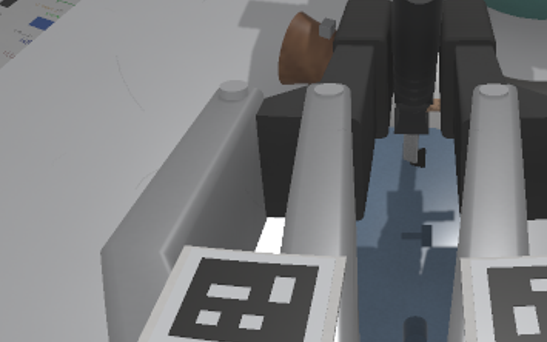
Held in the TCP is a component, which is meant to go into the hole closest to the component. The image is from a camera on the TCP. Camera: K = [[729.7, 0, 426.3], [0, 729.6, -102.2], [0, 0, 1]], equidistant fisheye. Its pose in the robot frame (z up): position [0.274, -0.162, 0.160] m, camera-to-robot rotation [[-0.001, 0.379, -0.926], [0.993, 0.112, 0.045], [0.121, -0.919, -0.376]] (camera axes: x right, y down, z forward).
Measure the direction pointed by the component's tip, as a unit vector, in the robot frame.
[-0.29, 0.07, -0.95]
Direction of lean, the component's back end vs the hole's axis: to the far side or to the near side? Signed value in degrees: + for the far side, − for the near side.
-17
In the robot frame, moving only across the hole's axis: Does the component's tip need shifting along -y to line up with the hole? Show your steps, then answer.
Move right ≈ 2.0 mm, along [-0.03, 0.99, 0.13]
Move to the far side ≈ -1.0 mm, along [-1.00, -0.03, 0.00]
y: 2.0 × 0.99 + -1.0 × -0.03 = 2.0 mm
Answer: no
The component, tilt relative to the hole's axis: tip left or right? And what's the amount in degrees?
2° left
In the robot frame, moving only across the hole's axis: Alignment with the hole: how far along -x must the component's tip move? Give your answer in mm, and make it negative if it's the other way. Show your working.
Move right ≈ 2.0 mm, along [-0.03, 0.99, 0.13]
Move to the far side ≈ -1.0 mm, along [-1.00, -0.03, 0.00]
x: 2.0 × -0.03 + -1.0 × -1.0 = 0.9 mm
Answer: -0.9
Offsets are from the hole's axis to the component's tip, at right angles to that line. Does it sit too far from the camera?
Yes.
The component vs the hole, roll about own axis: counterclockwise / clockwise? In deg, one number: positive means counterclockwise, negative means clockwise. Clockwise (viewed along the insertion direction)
0
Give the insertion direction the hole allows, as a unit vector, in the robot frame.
[0.00, 0.13, -0.99]
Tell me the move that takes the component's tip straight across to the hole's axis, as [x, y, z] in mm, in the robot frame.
[1.0, 2.0, 0.3]
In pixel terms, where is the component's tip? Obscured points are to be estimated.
(410, 151)
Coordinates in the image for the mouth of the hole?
(417, 157)
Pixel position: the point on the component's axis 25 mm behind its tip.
(412, 98)
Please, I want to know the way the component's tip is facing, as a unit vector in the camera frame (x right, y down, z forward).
[-0.04, 0.77, 0.63]
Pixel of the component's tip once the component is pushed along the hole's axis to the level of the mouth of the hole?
(410, 155)
